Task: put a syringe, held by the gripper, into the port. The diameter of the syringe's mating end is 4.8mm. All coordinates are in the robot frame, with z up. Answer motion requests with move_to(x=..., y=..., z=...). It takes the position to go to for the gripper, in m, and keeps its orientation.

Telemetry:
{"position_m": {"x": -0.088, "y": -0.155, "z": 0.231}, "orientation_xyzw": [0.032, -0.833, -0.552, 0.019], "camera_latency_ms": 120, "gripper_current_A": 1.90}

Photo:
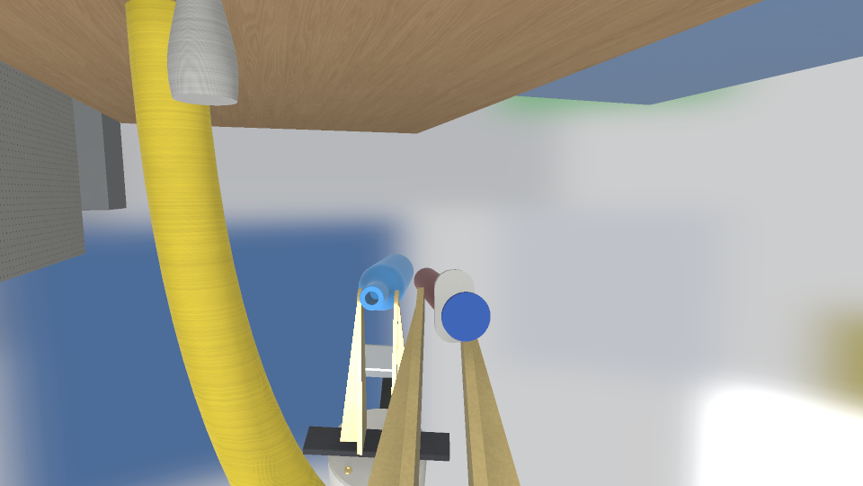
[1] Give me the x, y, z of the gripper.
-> {"x": -0.088, "y": -0.155, "z": 0.231}
